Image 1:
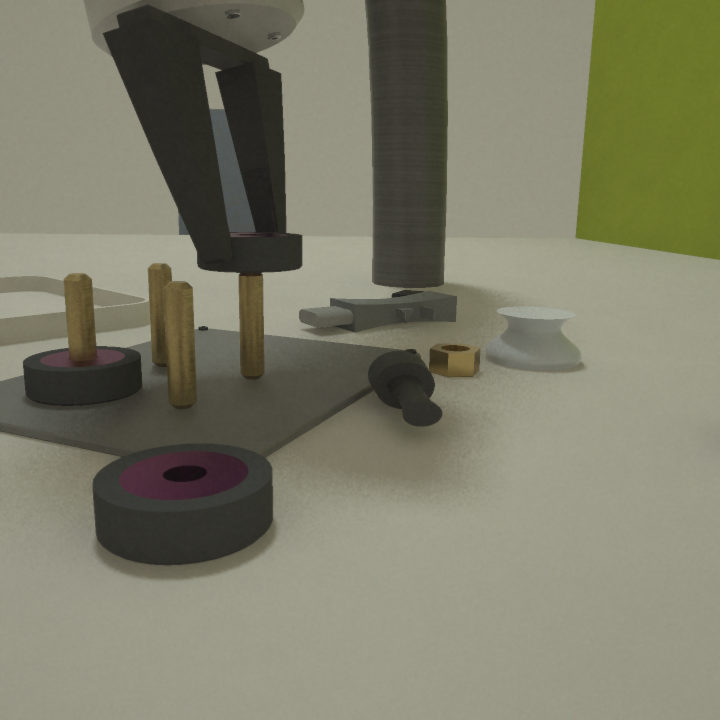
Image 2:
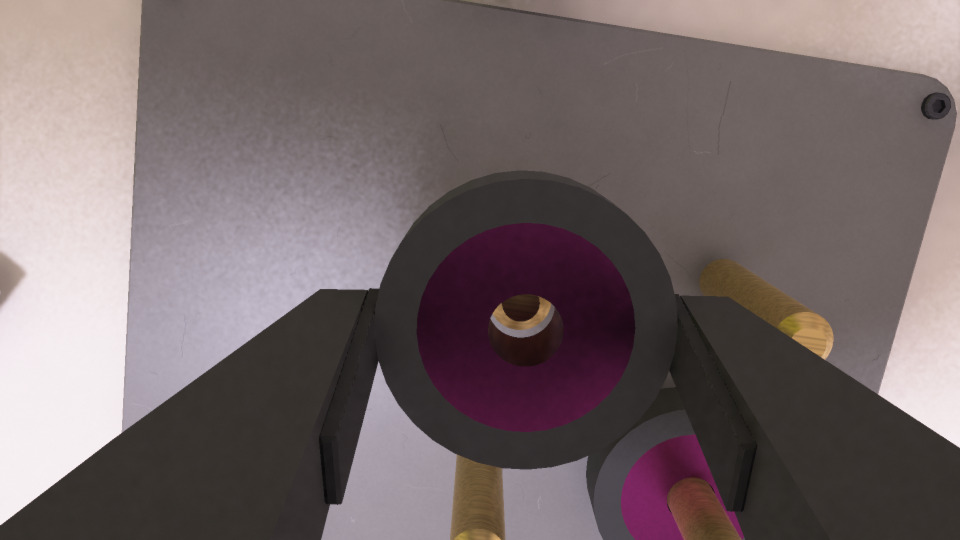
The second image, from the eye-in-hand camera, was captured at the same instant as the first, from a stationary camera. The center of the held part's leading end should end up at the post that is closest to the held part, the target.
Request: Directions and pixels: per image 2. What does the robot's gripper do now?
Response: It's lined up and straight, so guide it straight on.
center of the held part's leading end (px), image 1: (250, 267)
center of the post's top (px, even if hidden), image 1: (250, 269)
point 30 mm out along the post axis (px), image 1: (249, 187)
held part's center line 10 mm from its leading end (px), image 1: (250, 240)
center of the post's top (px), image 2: (520, 303)
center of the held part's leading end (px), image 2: (521, 305)
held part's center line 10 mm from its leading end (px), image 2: (524, 326)
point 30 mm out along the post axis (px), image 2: (534, 379)
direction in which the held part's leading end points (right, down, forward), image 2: [0.00, -0.22, 0.97]
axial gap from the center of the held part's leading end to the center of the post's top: 1.0 mm
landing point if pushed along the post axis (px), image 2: (520, 303)
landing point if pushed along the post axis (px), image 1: (250, 269)
